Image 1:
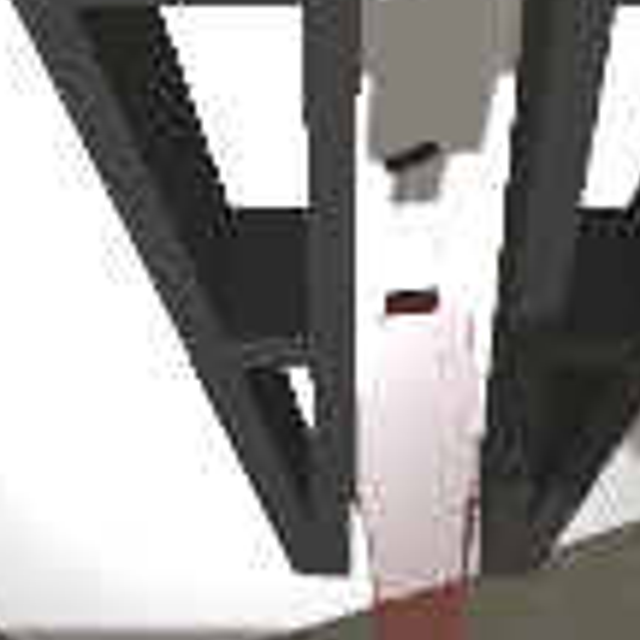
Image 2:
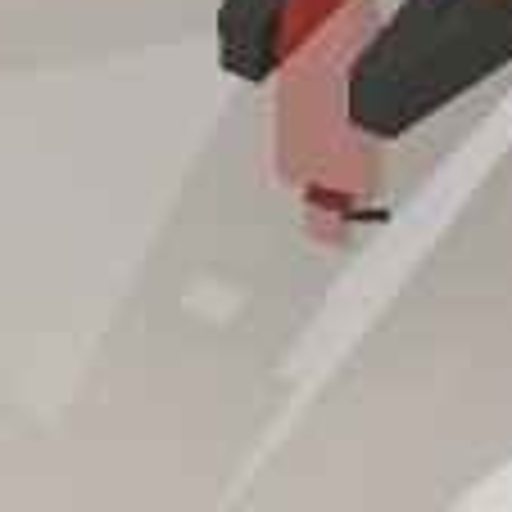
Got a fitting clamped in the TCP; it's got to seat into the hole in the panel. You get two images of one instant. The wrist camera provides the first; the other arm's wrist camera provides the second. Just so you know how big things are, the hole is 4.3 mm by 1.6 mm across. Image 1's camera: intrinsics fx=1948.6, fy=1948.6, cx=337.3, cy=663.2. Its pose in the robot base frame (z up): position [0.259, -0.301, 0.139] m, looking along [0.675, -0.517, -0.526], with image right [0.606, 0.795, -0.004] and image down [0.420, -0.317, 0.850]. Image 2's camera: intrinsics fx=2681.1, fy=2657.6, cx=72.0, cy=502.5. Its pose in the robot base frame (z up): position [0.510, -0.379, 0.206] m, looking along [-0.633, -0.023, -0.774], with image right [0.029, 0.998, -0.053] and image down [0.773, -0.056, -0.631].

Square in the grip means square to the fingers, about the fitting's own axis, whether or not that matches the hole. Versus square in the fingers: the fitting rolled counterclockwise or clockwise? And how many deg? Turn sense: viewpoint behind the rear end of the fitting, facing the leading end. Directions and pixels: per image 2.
Hard to tell from this view: somewhere between 4.0° counterclockwise and 35.0° counterclockwise. I'd look again from closer, or from another side.
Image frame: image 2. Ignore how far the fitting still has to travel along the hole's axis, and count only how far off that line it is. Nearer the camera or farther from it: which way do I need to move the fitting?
Farther from it.
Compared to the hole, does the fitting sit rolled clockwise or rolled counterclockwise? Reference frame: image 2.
Clockwise
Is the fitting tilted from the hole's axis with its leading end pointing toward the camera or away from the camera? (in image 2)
Away
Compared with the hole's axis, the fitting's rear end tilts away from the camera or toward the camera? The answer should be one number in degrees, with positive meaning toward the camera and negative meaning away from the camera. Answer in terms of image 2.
+2.0
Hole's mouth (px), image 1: (410, 158)
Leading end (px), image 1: (411, 249)
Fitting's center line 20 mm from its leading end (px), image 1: (416, 476)
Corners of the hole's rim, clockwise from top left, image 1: (378, 162), (431, 139), (442, 154), (390, 177)
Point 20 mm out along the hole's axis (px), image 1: (415, 377)
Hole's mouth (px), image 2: (365, 215)
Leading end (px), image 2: (329, 237)
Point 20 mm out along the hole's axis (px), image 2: (372, 45)
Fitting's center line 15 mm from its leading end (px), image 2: (330, 114)
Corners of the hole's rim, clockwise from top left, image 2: (341, 208), (389, 209), (388, 222), (340, 221)
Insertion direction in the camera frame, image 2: [0.05, 0.63, 0.77]
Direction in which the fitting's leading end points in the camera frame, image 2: [0.07, 0.60, 0.79]
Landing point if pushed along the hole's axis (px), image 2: (328, 259)
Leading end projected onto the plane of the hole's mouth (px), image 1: (410, 222)
